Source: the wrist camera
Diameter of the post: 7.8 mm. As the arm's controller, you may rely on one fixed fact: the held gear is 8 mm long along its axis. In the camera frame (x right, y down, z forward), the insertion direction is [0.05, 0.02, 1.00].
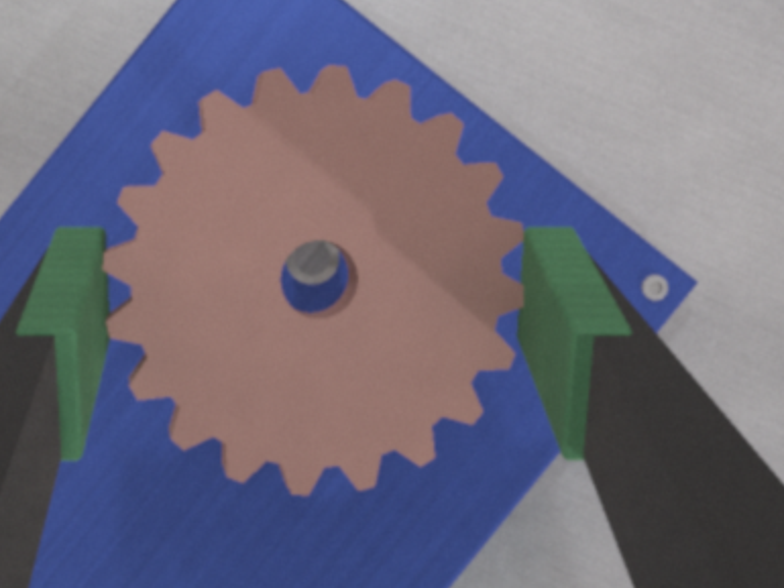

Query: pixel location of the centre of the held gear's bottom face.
(310, 275)
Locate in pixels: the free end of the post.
(311, 257)
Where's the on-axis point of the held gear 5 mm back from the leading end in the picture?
(316, 277)
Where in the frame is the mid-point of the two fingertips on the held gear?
(314, 283)
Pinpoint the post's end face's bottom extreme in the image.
(312, 275)
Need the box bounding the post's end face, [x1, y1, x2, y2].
[293, 239, 330, 275]
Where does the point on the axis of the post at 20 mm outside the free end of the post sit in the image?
(309, 265)
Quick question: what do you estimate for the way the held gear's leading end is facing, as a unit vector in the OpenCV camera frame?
[-0.11, 0.02, 0.99]
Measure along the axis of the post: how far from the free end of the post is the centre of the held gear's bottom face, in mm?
Can't tell exactly from nearly end-on: roughly 7 to 27 mm. A side view would settle it.
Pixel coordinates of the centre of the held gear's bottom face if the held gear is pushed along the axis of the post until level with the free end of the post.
(312, 269)
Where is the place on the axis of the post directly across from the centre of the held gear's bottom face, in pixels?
(310, 261)
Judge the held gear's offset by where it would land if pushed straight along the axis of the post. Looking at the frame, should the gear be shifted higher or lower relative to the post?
Higher
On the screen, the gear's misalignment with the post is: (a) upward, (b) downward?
(b) downward
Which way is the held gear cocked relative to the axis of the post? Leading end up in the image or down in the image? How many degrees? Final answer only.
up, 0.3°
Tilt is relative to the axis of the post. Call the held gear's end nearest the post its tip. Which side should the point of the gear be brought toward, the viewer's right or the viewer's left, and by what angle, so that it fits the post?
The viewer's right, 9.1°
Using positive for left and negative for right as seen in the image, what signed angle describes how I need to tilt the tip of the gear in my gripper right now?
-9.1°
